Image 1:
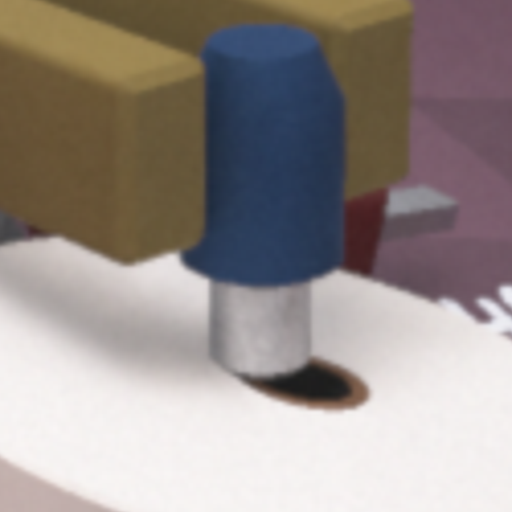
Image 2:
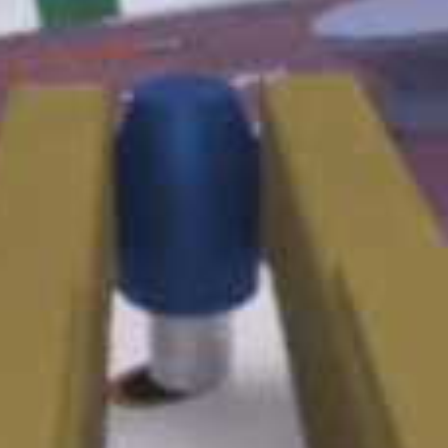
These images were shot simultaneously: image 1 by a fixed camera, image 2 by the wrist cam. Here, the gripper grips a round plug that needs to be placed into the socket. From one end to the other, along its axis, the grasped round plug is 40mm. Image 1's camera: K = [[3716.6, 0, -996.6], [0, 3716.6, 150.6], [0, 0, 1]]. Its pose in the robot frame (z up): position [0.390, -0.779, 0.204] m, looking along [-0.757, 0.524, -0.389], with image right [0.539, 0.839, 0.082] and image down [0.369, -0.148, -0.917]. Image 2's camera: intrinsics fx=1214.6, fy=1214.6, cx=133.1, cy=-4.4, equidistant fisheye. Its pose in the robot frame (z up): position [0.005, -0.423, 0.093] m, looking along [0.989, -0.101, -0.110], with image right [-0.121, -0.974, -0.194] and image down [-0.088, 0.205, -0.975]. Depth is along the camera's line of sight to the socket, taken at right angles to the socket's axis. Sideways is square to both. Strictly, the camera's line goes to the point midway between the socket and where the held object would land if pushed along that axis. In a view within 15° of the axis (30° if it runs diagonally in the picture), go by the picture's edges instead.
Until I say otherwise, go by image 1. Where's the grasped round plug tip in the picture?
(259, 367)

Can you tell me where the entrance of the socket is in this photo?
(301, 380)

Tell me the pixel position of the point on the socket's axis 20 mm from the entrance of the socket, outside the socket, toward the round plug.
(340, 223)

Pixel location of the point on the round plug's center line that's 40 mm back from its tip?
(262, 42)

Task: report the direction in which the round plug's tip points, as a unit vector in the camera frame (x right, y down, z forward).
[0.11, 0.93, 0.35]

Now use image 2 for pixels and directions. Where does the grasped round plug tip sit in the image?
(191, 378)

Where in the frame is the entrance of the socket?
(161, 381)

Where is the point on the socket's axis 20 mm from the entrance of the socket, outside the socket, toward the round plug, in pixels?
(132, 243)

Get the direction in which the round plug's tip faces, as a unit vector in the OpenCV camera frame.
[0.04, 0.97, 0.23]

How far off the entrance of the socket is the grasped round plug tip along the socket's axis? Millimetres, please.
1 mm

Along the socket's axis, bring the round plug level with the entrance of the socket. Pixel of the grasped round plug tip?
(192, 384)

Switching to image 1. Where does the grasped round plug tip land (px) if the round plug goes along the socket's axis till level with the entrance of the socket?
(257, 374)

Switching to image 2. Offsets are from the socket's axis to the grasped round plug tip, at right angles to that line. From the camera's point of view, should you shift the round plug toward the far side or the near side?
The far side

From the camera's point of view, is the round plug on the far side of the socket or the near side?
The near side

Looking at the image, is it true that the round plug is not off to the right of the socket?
No

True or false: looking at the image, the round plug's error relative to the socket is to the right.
True

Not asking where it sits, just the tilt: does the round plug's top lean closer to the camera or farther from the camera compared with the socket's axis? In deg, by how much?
closer, 7 deg

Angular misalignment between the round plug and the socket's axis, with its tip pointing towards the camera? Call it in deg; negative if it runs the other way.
-7

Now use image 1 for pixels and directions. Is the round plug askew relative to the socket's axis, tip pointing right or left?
right

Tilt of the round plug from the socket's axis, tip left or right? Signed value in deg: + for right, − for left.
11
